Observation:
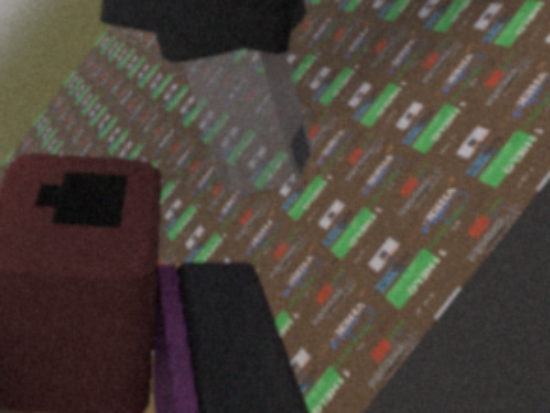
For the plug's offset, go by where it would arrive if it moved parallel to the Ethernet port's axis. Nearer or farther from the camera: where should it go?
nearer
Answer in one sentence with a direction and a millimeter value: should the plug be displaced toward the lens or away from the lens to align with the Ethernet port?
It should be displaced 3.9 mm toward the lens.
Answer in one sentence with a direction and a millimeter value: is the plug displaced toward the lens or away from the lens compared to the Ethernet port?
It is displaced 3.9 mm away from the lens.
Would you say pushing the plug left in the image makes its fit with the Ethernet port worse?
No
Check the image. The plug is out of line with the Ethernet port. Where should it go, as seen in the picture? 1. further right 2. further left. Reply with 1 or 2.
2
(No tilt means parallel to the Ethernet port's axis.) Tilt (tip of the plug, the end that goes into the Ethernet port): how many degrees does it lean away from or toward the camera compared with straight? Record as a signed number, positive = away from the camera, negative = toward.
-11°
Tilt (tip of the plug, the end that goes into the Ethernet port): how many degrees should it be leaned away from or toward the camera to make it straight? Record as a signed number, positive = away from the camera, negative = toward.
11°
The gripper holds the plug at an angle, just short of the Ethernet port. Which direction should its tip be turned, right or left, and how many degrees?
Left, 19 degrees
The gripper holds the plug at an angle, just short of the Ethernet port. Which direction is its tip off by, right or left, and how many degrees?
Right, 19 degrees
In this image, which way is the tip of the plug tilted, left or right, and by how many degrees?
Right, 19 degrees
